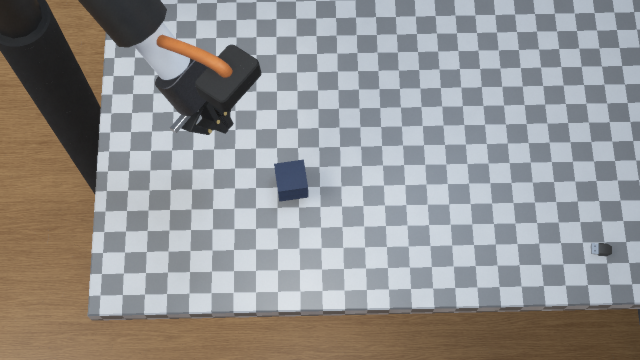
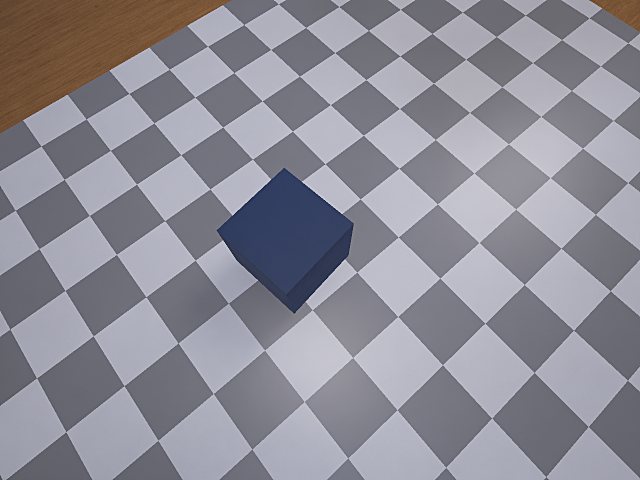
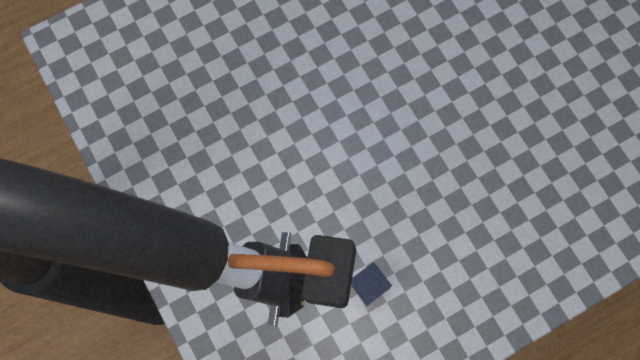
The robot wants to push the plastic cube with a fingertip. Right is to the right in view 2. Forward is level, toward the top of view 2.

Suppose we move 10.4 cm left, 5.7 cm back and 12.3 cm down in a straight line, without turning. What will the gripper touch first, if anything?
The plastic cube
